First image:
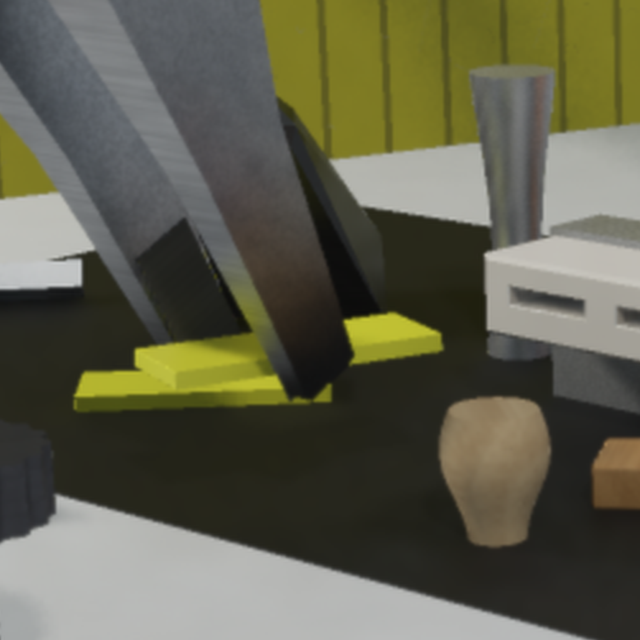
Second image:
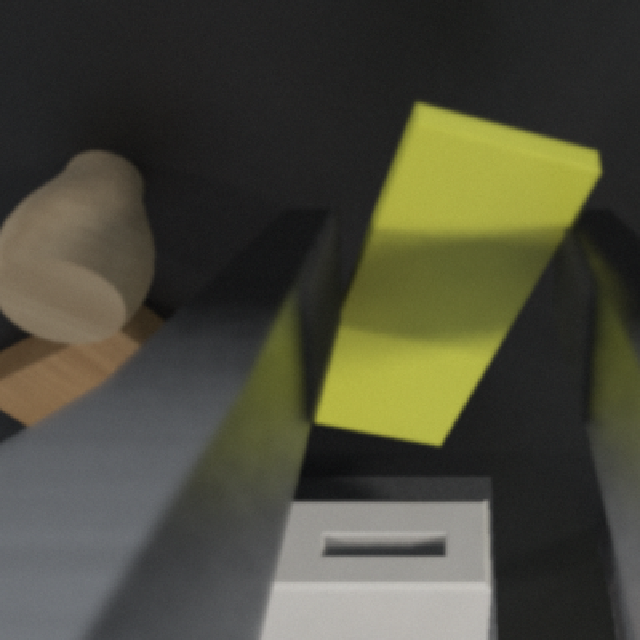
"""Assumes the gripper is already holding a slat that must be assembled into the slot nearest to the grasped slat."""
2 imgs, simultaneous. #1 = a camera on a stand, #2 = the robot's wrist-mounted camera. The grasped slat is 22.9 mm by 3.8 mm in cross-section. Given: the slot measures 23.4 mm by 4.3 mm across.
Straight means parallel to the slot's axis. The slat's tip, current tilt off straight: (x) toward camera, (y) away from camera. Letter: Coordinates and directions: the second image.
y
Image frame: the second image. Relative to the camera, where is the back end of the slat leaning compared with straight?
Toward the camera
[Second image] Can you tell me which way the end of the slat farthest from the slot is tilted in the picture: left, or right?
Right
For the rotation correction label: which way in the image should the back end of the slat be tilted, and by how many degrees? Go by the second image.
Left, 18°
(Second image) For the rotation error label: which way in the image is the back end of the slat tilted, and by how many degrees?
Right, 18°
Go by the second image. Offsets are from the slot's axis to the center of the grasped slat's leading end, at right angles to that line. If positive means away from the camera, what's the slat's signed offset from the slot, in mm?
-1.3 mm
